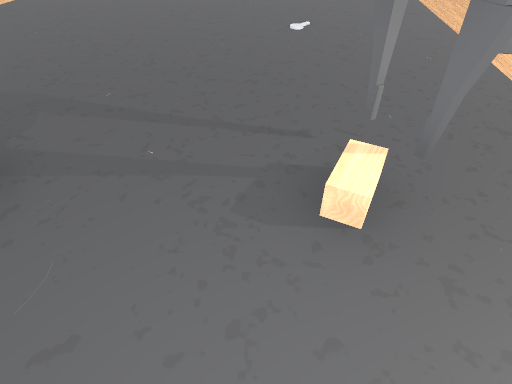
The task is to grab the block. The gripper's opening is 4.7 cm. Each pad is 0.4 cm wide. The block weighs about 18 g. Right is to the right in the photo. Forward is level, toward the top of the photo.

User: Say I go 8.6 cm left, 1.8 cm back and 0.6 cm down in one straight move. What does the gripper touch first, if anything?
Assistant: The block
